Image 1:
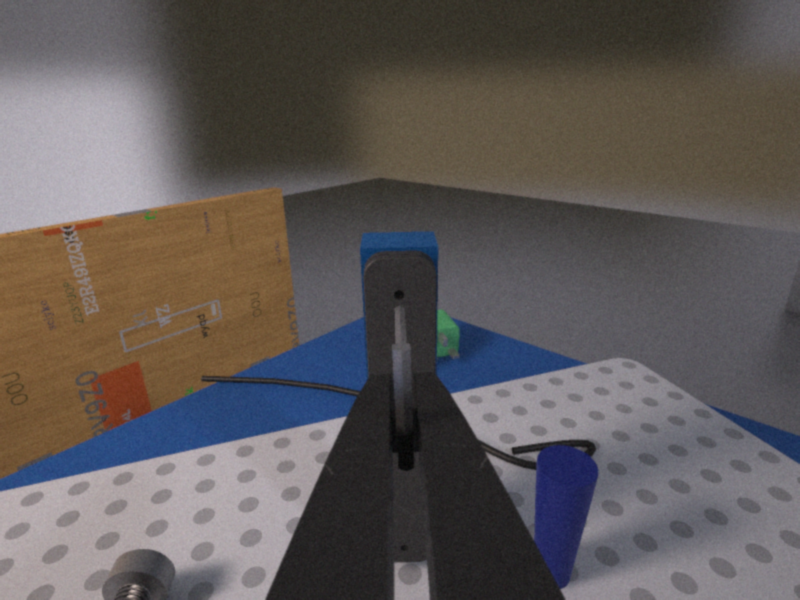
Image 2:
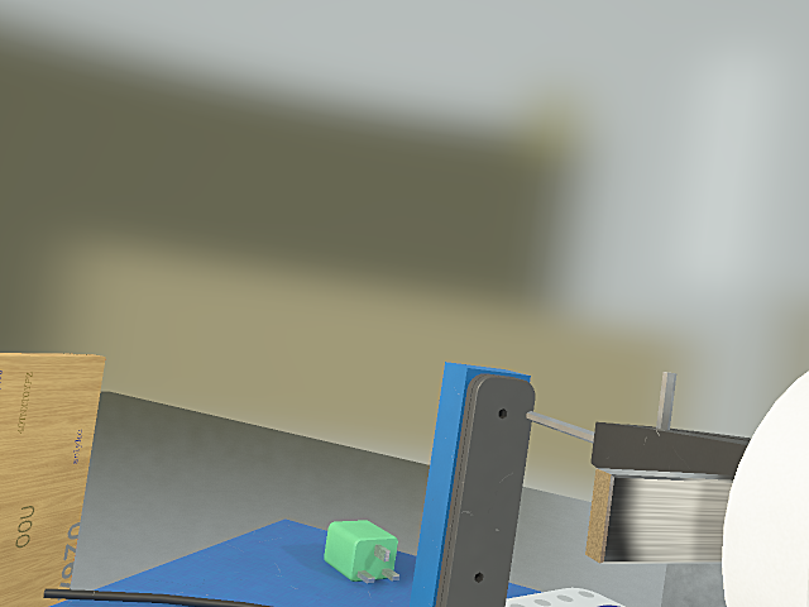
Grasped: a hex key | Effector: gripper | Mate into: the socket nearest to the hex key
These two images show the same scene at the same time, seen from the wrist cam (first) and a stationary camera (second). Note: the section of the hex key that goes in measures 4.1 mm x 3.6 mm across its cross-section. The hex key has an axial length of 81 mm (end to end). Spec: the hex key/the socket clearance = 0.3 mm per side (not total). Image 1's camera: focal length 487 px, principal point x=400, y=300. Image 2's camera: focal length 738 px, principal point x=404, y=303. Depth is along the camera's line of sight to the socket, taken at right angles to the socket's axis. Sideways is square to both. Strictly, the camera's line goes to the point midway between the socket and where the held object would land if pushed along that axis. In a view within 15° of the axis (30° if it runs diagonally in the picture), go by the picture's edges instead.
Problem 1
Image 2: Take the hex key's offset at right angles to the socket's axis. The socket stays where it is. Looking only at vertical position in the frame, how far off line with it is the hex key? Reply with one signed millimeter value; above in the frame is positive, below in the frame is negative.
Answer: +3.1 mm
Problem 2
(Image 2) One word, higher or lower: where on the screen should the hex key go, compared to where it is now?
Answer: lower
